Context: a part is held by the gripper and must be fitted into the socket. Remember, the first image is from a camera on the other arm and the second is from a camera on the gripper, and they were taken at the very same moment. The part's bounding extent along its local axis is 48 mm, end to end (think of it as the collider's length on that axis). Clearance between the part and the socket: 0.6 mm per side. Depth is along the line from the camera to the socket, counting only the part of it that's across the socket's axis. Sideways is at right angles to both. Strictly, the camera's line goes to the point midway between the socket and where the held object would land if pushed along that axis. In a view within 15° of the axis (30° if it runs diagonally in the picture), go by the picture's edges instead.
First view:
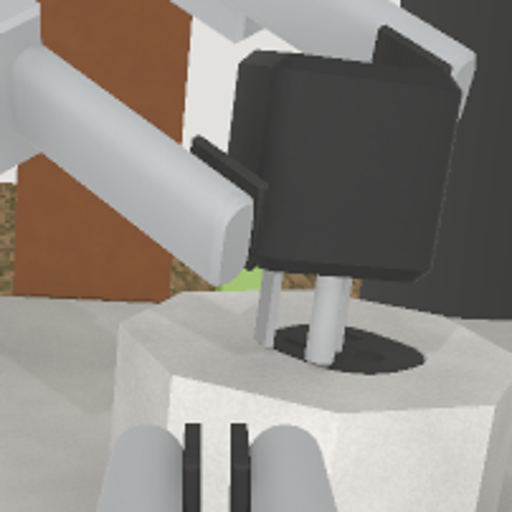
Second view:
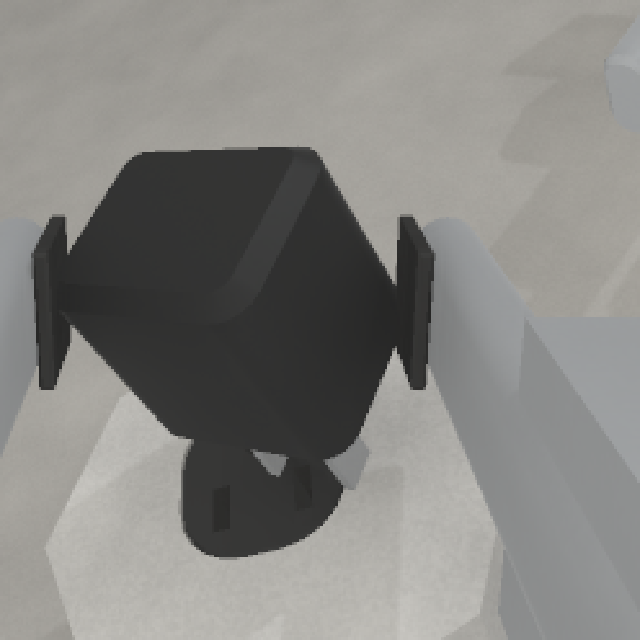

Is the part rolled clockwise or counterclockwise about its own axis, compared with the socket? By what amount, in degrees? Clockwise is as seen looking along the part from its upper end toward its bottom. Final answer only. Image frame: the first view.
29° clockwise
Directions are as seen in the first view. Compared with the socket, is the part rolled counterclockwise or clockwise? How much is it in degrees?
29° clockwise
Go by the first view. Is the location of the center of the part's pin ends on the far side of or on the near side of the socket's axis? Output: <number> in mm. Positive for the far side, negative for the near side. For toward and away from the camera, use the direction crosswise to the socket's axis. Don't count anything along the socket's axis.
-10.6
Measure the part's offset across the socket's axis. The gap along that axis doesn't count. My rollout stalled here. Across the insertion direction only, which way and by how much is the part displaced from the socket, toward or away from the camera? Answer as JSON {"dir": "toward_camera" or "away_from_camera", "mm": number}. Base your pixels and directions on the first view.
{"dir": "toward_camera", "mm": 10.6}
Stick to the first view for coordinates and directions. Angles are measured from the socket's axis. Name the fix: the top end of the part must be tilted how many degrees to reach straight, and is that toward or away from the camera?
5 degrees toward the camera
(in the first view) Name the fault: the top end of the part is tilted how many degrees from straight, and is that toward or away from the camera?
5 degrees away from the camera
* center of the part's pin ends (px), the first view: (306, 354)
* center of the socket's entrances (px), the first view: (343, 347)
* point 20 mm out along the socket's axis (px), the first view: (358, 237)
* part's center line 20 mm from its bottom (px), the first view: (324, 238)
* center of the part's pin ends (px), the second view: (333, 434)
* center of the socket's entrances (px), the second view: (260, 469)
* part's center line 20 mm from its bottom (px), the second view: (275, 354)
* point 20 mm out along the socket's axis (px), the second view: (206, 386)
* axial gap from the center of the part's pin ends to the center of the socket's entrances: 1.0 mm
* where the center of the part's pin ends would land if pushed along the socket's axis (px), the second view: (336, 438)
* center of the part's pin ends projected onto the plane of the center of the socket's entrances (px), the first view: (306, 360)
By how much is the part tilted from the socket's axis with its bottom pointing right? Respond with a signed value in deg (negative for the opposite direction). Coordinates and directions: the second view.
5
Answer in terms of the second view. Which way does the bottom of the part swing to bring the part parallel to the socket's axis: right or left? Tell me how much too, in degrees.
5° left
